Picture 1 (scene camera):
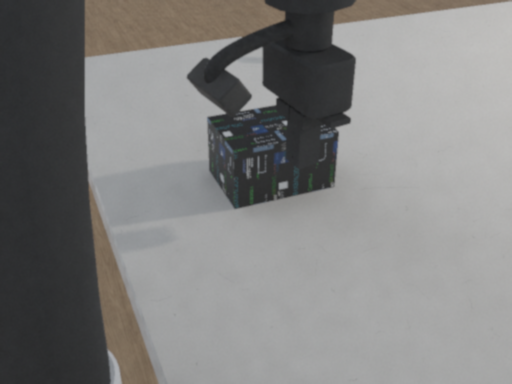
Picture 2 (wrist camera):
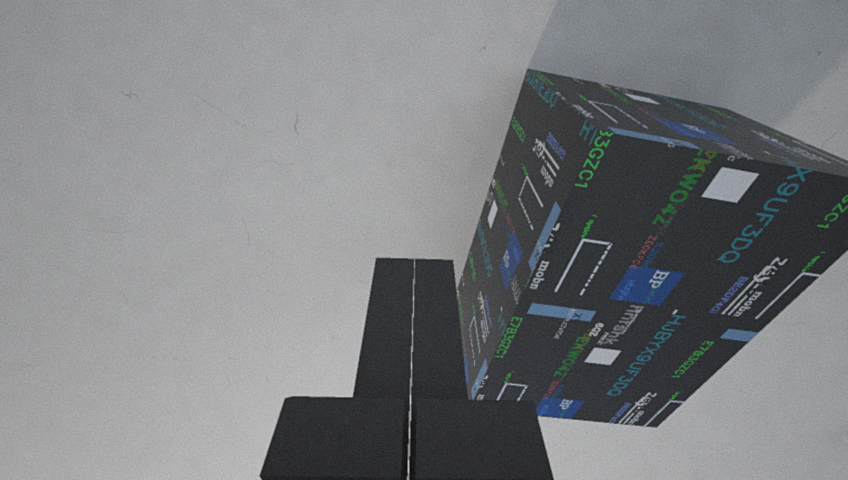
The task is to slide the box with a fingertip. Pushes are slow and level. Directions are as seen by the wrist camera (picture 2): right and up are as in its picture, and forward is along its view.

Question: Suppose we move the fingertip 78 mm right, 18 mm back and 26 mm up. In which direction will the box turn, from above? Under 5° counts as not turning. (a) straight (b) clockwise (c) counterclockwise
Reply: b

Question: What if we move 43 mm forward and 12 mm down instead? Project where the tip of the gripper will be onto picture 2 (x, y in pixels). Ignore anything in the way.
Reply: (416, 302)

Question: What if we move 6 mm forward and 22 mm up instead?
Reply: (414, 216)

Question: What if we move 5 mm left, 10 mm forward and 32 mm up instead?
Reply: (400, 189)

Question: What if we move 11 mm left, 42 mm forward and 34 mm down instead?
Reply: (390, 354)

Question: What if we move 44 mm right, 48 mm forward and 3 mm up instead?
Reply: (515, 264)
